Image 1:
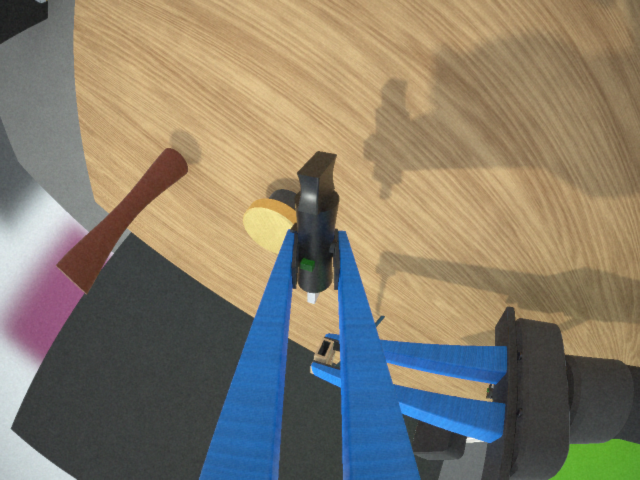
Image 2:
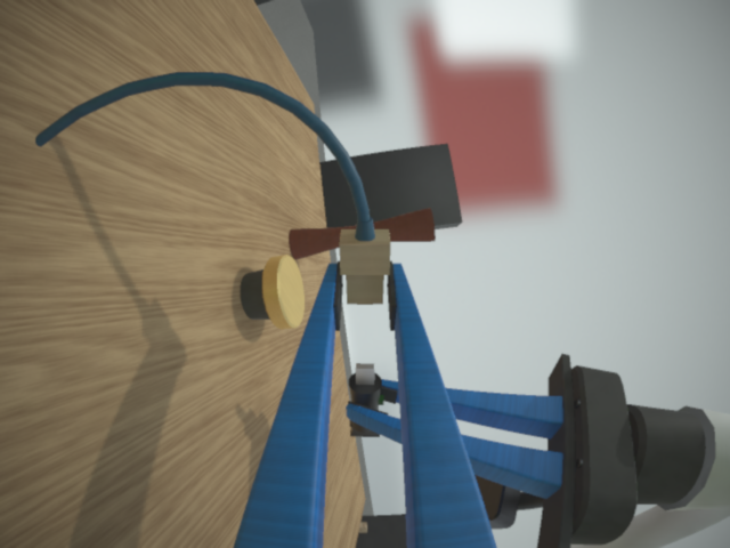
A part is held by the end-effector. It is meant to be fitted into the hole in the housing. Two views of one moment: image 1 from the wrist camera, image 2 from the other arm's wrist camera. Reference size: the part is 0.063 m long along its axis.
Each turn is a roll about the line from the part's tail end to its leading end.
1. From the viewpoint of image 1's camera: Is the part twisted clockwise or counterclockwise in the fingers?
Clockwise
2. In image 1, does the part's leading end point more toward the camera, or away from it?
Away
